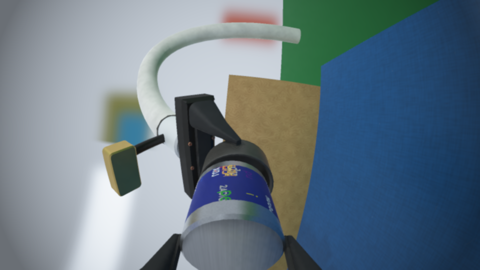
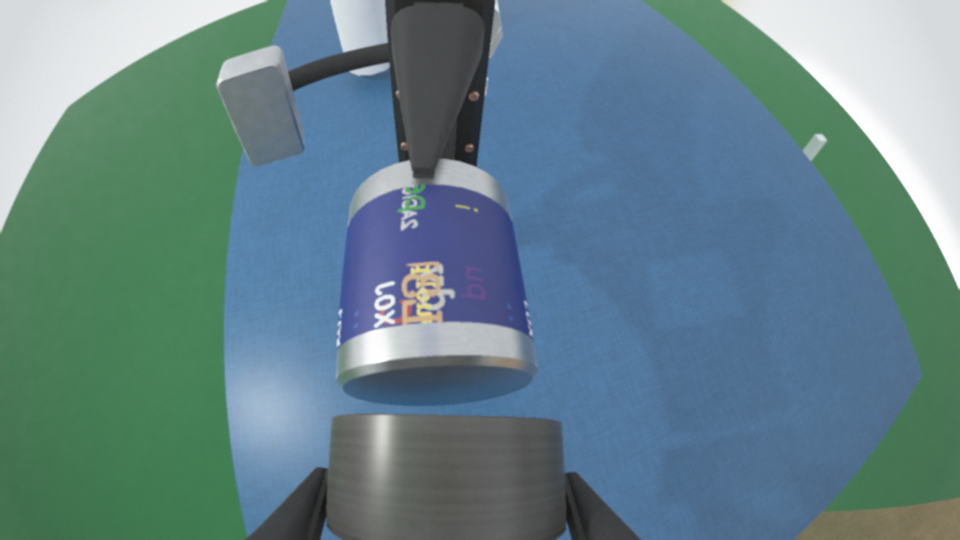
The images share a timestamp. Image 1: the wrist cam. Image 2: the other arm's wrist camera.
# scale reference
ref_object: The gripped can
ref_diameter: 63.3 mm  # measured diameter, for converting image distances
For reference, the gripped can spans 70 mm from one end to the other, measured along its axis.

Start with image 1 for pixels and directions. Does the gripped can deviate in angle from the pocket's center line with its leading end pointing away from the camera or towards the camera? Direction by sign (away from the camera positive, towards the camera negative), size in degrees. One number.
5
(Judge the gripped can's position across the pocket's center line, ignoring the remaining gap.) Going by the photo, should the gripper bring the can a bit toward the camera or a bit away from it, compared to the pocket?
A bit away from the camera, 2.9 mm.
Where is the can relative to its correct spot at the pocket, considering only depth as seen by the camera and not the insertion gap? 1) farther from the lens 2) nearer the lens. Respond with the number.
2
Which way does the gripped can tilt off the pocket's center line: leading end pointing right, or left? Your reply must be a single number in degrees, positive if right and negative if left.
-1
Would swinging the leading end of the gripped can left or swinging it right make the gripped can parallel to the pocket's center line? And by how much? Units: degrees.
1° right
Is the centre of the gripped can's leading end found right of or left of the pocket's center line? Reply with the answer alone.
left
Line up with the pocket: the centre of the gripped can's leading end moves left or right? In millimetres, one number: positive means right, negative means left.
3.9
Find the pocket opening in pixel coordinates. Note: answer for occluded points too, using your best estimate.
[236, 186]
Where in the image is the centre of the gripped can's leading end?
[232, 191]
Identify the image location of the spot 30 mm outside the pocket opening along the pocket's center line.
[236, 208]
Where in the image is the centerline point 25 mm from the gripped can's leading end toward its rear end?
[232, 209]
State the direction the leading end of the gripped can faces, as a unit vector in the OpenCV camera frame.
[-0.03, -0.25, 0.97]
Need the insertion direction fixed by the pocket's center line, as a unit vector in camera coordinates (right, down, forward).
[-0.01, -0.34, 0.94]
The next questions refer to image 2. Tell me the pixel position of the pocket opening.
[446, 427]
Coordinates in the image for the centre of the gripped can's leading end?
[438, 390]
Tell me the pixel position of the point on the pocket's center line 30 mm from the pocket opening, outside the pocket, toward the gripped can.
[448, 339]
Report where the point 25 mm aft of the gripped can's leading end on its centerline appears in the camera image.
[433, 317]
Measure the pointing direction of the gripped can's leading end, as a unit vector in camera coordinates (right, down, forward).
[0.10, 0.85, -0.51]
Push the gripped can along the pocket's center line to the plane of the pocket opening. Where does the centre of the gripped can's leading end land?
[437, 426]
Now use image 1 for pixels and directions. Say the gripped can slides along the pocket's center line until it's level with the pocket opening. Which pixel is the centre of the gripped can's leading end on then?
[232, 184]
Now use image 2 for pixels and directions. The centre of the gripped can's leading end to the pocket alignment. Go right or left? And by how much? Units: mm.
2.9 mm right
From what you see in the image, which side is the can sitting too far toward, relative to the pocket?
The left
